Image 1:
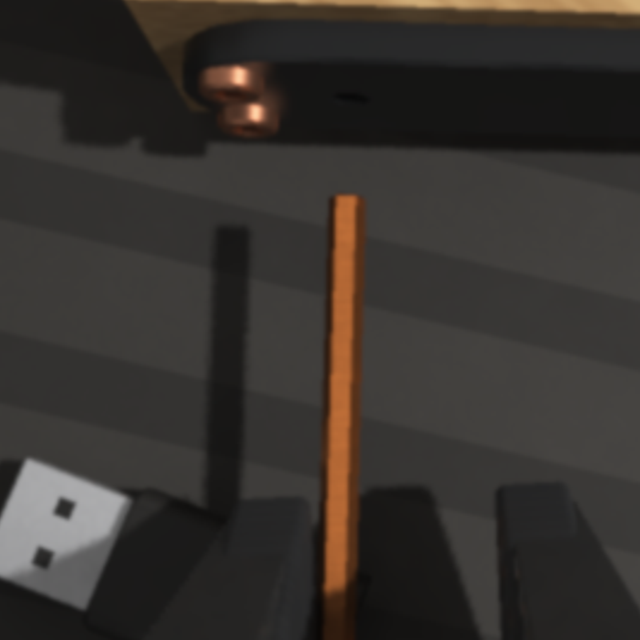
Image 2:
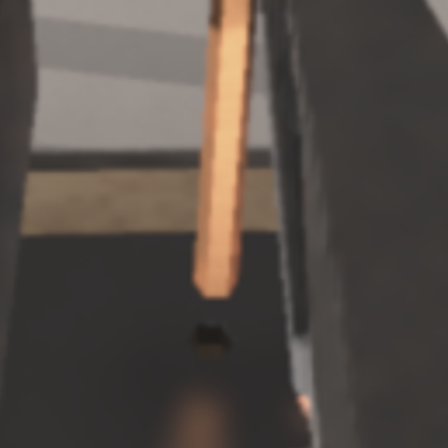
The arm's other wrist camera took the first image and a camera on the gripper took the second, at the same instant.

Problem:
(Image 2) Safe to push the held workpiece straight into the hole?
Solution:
Yes. It's lined up and straight, so slide it straight in.
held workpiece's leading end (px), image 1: [347, 197]
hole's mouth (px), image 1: [350, 98]
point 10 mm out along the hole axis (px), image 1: [346, 200]
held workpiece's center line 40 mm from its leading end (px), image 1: [335, 624]
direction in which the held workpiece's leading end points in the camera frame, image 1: [0.01, -0.99, 0.15]
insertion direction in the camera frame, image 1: [0.02, -0.99, 0.15]
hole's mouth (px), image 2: [211, 340]
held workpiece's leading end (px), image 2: [215, 281]
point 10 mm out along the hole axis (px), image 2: [216, 279]
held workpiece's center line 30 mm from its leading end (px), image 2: [229, 68]
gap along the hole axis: 0.0097 m
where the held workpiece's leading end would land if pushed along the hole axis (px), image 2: [211, 340]
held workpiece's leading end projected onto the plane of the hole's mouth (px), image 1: [350, 98]
